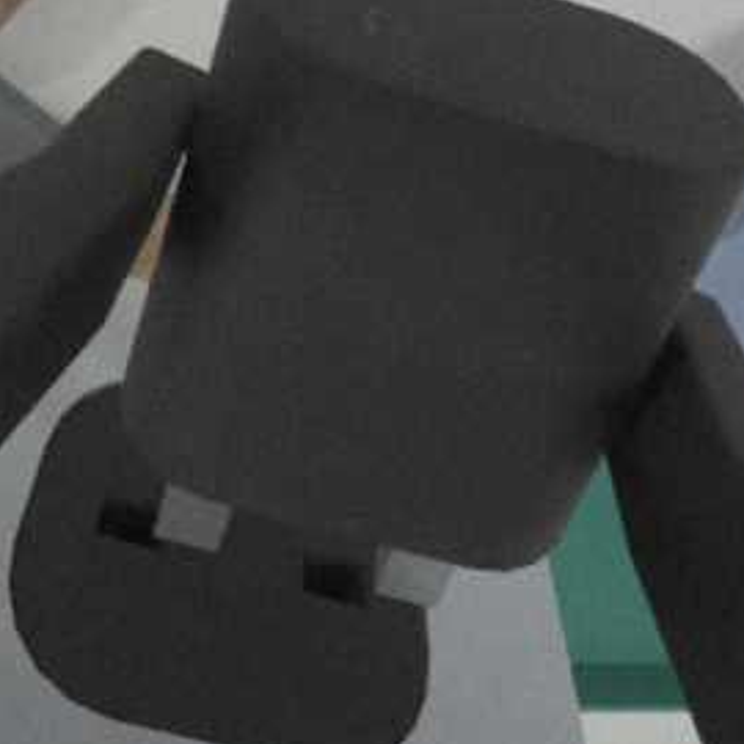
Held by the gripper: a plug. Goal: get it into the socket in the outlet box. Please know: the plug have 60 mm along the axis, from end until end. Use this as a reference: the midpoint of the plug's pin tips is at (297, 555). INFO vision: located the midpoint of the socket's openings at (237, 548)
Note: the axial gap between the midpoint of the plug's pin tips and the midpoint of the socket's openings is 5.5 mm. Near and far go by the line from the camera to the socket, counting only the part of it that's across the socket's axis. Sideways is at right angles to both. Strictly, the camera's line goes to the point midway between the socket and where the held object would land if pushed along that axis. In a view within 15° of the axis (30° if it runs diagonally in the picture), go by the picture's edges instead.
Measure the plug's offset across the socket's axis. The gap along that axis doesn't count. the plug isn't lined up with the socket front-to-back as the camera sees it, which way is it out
forward, toward the camera

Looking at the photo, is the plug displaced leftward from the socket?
No

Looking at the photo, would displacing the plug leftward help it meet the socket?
Yes

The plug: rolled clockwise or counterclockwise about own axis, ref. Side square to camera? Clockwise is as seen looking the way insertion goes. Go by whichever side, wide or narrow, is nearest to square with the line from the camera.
Counterclockwise

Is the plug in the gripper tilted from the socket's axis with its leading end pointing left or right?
Right

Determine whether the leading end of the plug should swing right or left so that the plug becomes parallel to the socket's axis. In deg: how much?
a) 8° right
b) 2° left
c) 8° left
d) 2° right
c

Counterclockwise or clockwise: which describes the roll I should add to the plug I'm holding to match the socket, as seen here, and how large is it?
Counterclockwise, 5°.

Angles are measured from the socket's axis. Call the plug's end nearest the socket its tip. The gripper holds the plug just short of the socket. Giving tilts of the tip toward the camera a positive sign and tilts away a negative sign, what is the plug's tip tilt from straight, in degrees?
-5°

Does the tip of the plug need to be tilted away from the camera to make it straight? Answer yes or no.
no

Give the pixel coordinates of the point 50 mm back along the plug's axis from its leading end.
(460, 141)

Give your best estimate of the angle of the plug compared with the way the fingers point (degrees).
87°

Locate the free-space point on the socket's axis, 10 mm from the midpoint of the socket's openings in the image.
(277, 481)

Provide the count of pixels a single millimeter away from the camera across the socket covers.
8.8

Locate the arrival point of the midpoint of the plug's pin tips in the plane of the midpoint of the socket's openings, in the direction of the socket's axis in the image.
(274, 591)

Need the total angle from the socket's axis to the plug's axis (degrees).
9°
